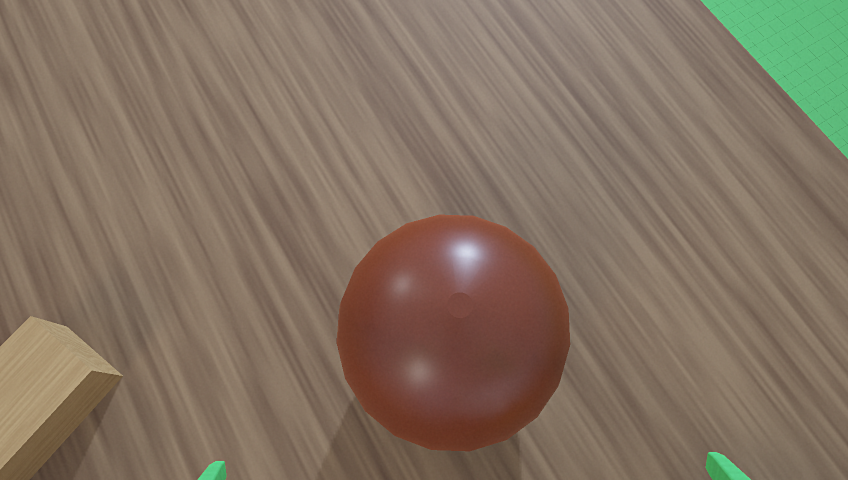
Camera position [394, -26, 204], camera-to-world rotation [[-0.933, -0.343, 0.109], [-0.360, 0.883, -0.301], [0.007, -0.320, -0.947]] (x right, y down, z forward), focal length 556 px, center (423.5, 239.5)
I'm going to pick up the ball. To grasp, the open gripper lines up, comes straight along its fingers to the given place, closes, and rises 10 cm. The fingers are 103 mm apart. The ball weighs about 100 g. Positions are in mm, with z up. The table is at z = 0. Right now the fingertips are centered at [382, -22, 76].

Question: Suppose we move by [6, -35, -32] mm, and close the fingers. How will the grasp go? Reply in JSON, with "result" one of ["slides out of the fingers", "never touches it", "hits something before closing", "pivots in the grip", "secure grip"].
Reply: {"result": "secure grip"}

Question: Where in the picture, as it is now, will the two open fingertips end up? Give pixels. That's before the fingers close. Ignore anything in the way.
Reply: [301, 330] and [657, 325]
